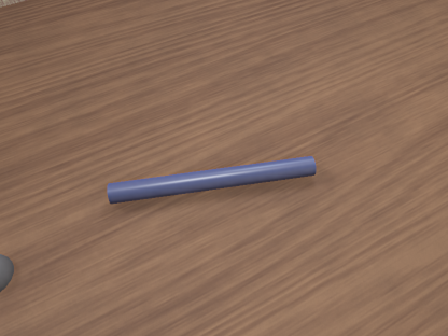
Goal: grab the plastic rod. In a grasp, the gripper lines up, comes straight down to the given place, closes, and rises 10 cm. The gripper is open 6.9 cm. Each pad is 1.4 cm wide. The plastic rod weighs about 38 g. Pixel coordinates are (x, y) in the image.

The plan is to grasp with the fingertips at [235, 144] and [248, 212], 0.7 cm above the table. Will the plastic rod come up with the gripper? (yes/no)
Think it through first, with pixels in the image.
Way in: clear.
The fingers overlap it by 1.0 cm from their tips.
Width at the pads: 1.7 cm
Once gripped, the pads press on it head-on.
Weight: about 38 g
Center of mass: [214, 179], 2.5 cm horizontally from the middle of where it's gripped
The pads can hold that.
Answer: yes
